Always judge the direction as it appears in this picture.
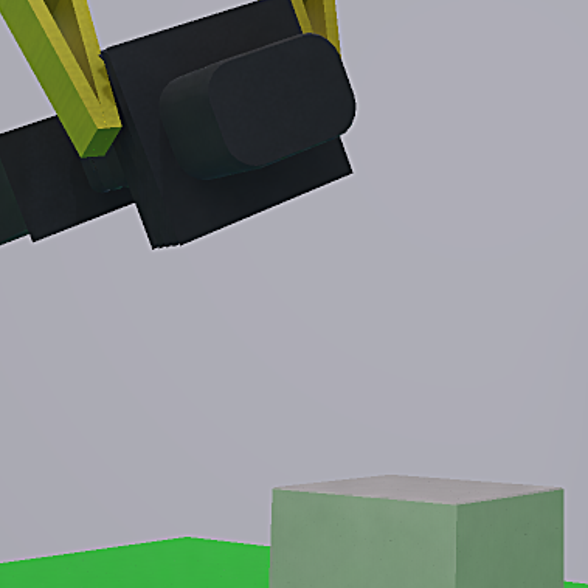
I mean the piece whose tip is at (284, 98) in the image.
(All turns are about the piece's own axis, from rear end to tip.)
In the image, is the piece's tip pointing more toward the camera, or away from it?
Toward

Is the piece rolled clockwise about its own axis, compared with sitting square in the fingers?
No

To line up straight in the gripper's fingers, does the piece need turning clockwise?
Yes
